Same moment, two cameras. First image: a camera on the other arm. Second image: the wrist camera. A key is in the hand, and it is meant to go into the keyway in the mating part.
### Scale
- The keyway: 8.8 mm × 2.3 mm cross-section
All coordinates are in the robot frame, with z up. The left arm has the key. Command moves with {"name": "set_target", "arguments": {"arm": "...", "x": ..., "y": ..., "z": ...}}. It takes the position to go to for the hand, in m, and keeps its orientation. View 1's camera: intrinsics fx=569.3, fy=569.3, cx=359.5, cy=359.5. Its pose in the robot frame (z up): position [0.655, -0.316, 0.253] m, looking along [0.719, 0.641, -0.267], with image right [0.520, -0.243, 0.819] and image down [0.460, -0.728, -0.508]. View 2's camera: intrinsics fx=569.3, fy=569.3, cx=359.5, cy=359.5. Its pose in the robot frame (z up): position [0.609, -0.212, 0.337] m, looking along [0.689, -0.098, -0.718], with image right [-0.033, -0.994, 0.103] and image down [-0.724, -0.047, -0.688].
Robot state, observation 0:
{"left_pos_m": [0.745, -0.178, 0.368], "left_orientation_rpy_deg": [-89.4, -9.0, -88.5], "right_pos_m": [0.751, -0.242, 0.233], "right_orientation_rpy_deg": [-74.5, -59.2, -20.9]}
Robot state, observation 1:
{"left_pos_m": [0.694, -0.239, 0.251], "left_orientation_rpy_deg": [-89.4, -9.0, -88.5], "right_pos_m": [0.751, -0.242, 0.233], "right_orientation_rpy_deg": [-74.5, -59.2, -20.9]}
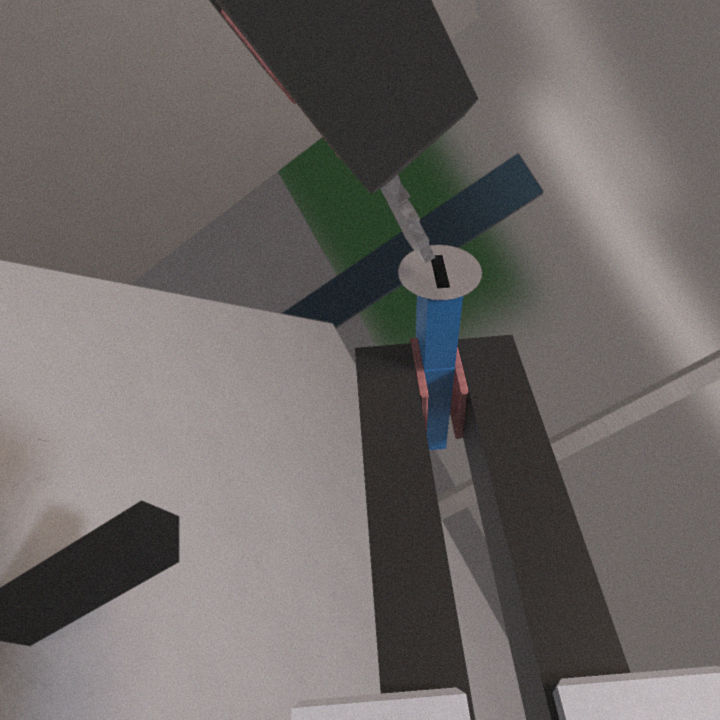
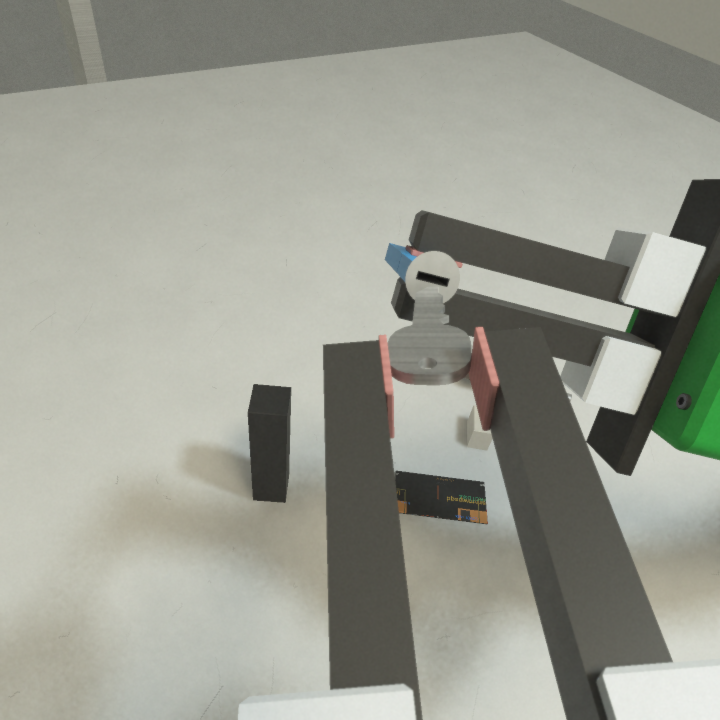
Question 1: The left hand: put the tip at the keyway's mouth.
{"name": "set_target", "arguments": {"arm": "left", "x": 0.698, "y": -0.239, "z": 0.251}}
